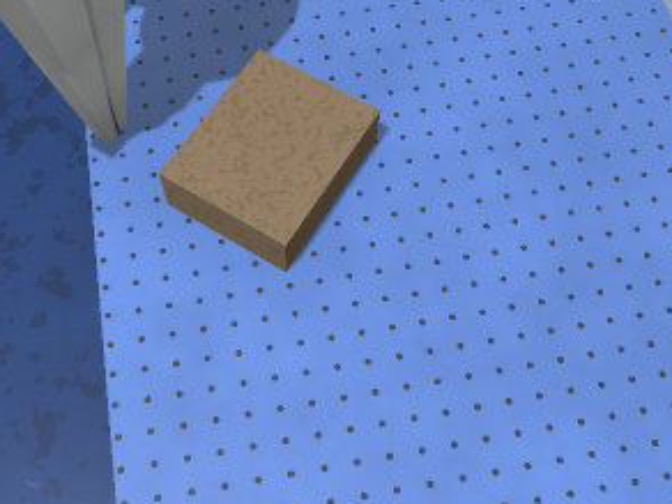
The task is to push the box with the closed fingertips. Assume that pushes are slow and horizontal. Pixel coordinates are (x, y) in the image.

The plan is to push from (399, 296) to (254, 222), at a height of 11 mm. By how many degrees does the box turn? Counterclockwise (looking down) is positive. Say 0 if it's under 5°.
-22
